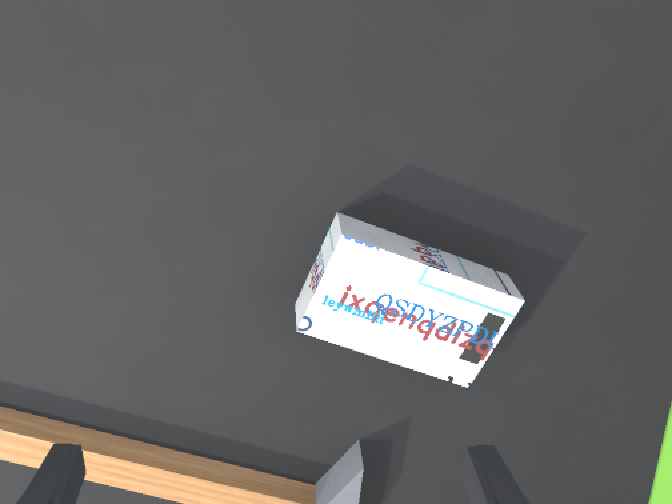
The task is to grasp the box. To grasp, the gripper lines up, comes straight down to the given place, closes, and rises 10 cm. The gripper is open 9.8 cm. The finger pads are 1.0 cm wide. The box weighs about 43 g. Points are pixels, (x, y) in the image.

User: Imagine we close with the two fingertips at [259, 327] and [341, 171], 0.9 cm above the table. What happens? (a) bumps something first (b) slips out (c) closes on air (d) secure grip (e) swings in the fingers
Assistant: c
